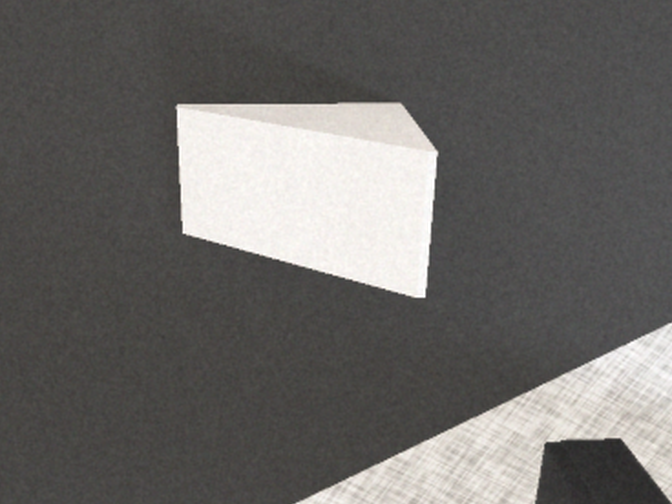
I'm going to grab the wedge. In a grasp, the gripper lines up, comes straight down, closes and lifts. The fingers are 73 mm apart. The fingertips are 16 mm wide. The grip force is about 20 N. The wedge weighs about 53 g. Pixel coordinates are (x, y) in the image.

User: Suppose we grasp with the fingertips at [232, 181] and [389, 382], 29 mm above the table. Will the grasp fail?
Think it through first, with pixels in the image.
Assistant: Way in: clear.
The fingers overlap it by 5 mm from their tips.
They meet a corner or a slope.
That's too steep for friction to hold.
Answer: Yes
